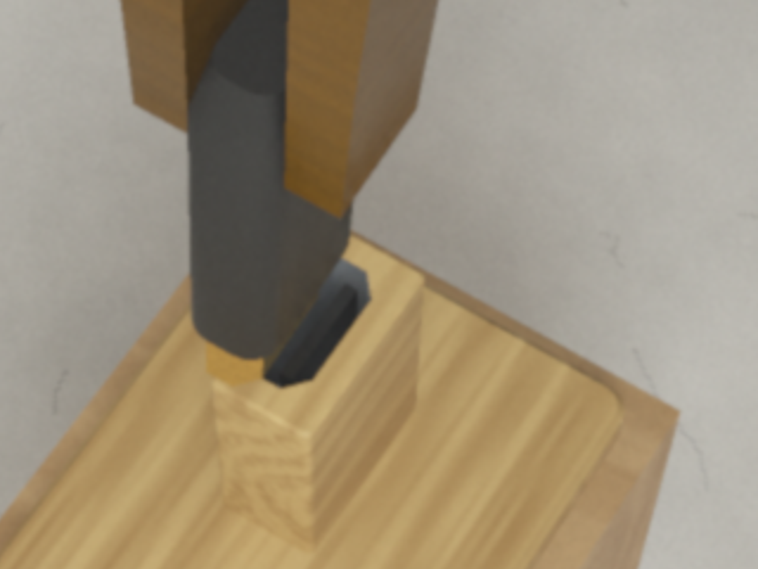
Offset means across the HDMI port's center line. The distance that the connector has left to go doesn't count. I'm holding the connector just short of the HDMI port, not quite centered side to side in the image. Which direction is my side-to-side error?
Leftward.
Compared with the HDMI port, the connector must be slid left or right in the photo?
Right
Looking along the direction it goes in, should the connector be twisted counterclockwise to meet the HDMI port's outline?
No.
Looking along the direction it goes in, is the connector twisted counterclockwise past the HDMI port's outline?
Yes.
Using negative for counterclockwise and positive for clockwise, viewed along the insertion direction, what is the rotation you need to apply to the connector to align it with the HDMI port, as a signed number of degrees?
+2°
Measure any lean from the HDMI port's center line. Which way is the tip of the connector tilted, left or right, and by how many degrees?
Left, 3 degrees
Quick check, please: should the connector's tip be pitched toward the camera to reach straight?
Yes
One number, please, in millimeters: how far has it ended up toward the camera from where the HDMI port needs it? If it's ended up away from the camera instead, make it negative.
+1.5 mm
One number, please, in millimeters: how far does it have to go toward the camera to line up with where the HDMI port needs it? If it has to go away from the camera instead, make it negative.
-1.5 mm
